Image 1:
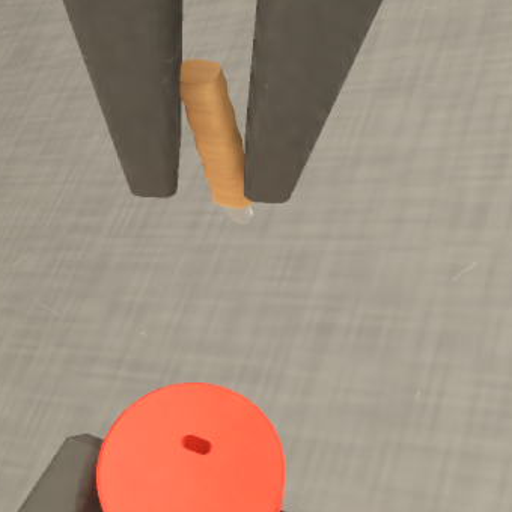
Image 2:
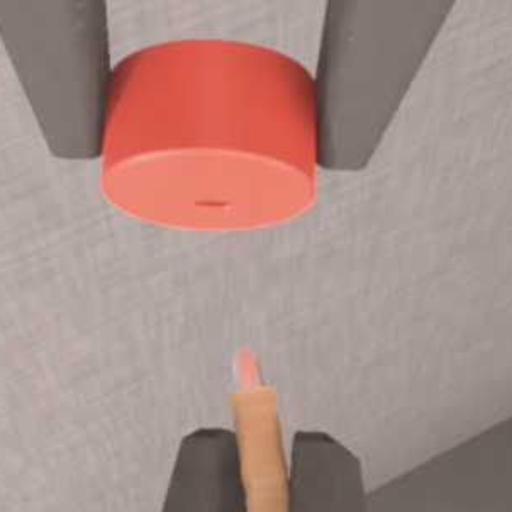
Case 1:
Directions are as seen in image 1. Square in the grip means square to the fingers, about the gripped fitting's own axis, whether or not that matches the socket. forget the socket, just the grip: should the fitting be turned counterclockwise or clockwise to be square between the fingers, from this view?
counterclockwise
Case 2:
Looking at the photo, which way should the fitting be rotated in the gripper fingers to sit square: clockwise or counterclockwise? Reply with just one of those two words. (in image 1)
counterclockwise
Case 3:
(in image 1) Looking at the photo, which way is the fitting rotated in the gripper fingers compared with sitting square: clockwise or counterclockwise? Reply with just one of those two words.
clockwise
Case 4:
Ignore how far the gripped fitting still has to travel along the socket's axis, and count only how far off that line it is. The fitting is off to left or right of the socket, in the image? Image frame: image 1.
Right
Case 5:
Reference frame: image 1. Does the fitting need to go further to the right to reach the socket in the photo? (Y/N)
N
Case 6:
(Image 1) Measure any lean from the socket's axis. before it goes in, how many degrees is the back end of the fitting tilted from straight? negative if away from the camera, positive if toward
-4°
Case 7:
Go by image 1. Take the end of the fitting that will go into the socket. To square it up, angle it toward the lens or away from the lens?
Away from the lens
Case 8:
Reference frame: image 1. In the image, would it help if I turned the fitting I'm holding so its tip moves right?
No
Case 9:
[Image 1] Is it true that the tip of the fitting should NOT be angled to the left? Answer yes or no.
no
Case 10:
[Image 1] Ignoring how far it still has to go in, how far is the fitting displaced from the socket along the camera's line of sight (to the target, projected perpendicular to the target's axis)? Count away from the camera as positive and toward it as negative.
+33.8 mm
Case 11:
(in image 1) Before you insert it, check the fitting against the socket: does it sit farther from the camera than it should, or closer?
Farther
